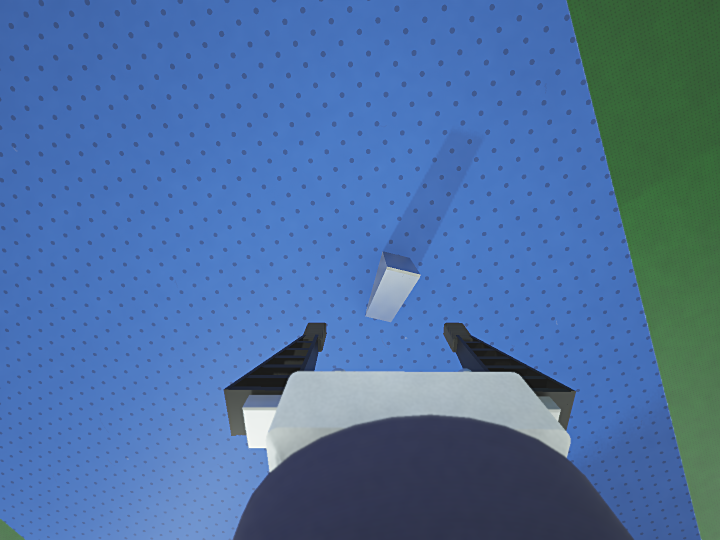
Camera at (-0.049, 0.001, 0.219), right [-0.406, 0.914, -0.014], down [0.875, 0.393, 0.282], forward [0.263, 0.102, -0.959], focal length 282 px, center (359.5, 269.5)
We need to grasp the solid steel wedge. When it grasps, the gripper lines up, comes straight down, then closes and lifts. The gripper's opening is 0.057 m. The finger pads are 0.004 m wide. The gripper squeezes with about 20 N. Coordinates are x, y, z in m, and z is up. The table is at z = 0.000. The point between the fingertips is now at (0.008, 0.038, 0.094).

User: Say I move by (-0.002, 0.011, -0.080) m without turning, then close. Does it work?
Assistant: Yes

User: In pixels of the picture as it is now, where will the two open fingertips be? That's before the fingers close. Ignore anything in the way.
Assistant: (354, 281) and (429, 281)

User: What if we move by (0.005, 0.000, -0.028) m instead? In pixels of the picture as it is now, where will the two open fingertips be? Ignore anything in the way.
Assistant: (329, 312) and (426, 313)

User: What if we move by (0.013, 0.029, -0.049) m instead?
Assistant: (368, 326) and (452, 326)

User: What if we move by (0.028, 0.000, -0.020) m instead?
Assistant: (313, 350) and (411, 351)

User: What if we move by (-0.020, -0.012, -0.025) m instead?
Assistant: (326, 269) and (430, 269)
